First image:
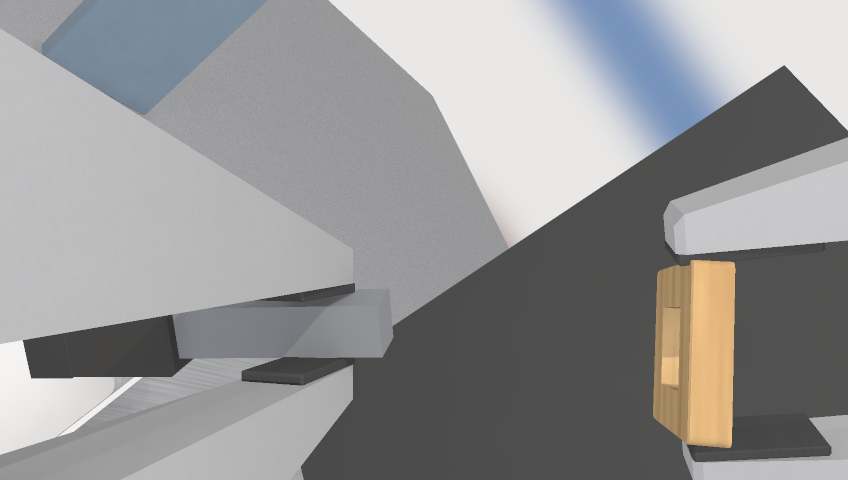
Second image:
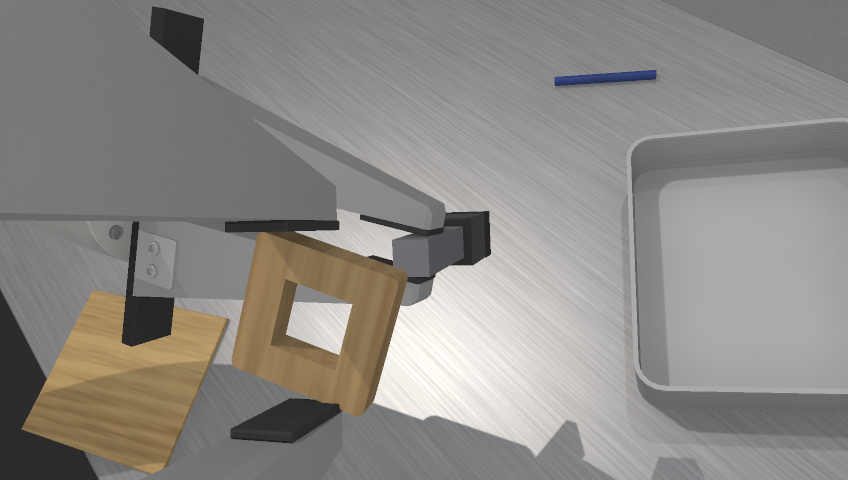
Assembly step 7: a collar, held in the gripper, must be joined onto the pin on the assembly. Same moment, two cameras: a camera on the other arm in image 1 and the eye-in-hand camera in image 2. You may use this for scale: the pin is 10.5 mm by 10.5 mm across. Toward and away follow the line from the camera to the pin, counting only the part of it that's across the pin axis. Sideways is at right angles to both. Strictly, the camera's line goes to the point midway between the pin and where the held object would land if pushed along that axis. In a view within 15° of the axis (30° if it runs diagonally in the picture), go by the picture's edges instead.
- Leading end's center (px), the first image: (670, 346)
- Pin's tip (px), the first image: (385, 322)
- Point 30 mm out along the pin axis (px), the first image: (539, 319)
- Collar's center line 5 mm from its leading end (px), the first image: (699, 348)
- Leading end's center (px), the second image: (324, 314)
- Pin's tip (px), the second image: (410, 258)
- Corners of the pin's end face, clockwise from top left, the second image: (391, 239), (428, 239), (429, 276), (393, 277)
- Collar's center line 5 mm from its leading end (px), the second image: (314, 322)
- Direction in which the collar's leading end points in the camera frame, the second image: [0.27, -0.19, 0.94]
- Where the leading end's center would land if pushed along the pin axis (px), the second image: (404, 275)
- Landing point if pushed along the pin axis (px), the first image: (385, 348)

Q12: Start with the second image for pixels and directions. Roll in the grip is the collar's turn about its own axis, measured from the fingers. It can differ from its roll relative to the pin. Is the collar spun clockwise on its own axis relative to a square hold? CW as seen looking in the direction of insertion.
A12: Yes

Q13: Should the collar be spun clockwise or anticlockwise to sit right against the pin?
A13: anticlockwise

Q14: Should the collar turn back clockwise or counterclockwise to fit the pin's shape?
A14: counterclockwise

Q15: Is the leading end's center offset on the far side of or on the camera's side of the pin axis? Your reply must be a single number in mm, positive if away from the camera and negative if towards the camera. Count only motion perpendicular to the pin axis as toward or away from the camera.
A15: 3.8

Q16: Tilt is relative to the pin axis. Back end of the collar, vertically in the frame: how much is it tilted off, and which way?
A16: 5°, down

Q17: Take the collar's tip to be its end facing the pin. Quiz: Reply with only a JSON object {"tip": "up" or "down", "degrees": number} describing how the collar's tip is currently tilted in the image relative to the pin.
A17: {"tip": "up", "degrees": 5}

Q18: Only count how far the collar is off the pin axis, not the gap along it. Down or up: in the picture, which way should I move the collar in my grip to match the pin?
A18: up
